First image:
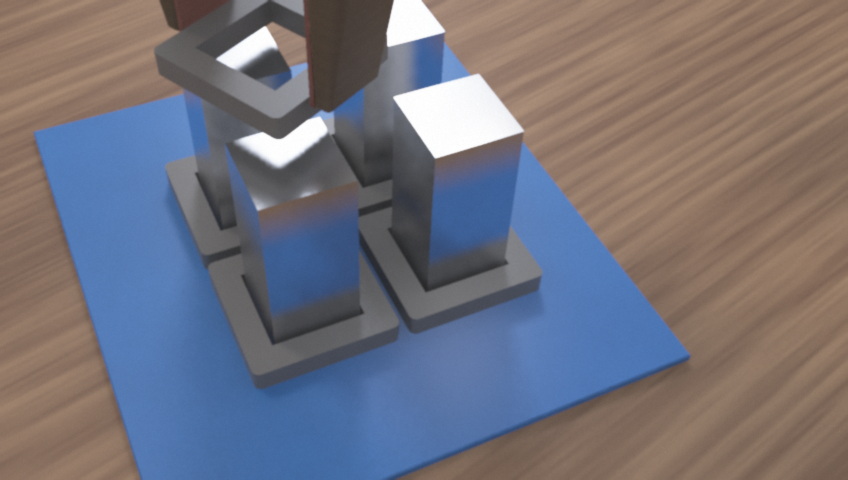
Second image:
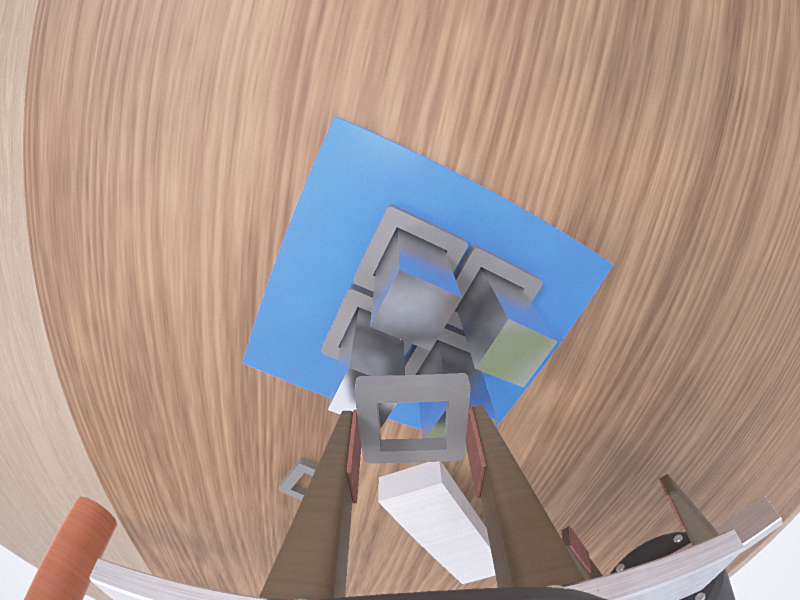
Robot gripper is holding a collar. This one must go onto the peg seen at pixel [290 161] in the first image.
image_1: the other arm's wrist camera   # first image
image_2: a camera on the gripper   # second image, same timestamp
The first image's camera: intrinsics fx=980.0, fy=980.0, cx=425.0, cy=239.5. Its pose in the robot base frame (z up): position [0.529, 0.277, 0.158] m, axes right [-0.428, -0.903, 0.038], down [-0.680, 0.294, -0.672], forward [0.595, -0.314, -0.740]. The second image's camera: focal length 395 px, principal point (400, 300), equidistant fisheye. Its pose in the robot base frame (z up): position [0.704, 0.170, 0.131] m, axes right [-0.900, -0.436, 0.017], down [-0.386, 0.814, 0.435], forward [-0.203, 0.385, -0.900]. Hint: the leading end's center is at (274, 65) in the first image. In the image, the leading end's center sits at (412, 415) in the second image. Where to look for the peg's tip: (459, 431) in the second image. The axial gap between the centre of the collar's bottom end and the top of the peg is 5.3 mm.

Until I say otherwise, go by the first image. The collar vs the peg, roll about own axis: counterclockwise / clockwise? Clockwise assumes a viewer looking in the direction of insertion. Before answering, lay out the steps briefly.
Across its leading end, its midline runs from (215, 107) to (329, 27)
Matched to the peg, that would run from (194, 86) to (351, 45)
So it's rolled about 28° counterclockwise
So: counterclockwise
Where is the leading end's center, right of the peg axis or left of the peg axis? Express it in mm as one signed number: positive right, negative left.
-1.1
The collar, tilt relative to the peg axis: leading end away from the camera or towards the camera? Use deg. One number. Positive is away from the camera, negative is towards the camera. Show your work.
If it were straight, the collar would be seen about 52° from end-on
It's seen about 53° from end-on
Its rear end leans 53 - 52 = 1° away from the camera, so its leading end points towards the camera
So: -1
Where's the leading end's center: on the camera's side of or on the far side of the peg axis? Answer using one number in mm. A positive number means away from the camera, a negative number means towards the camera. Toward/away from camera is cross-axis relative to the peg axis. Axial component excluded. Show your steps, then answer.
The first image: leading end at (274, 65), peg at (290, 161)
The second image: leading end at (412, 415), peg at (459, 431)
Let g be the gap along the axis, d the offset away from the first image's camera, and s the offset to the right in the first image
s ≈ -1.1 mm
In the first image it looks 17.3 mm out along the axis: 0.73 g + 0.68 d = 17.3
In the second image it looks -7.0 mm out along the axis: 0.72 g - 0.57 d - 0.4 s = -7.0
Solving: g = 5.3 mm, d = 19.7 mm
So: 19.7
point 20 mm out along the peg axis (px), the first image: (281, 67)
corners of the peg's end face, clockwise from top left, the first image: (224, 143), (319, 117), (357, 180), (257, 210)
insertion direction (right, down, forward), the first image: [-0.04, 0.67, 0.74]
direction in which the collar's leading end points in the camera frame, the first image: [-0.02, 0.68, 0.74]
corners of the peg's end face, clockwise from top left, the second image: (449, 404), (497, 420), (468, 455), (422, 441)
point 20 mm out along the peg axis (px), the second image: (468, 480)
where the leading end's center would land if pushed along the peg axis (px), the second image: (411, 403)
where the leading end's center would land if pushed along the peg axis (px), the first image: (277, 88)
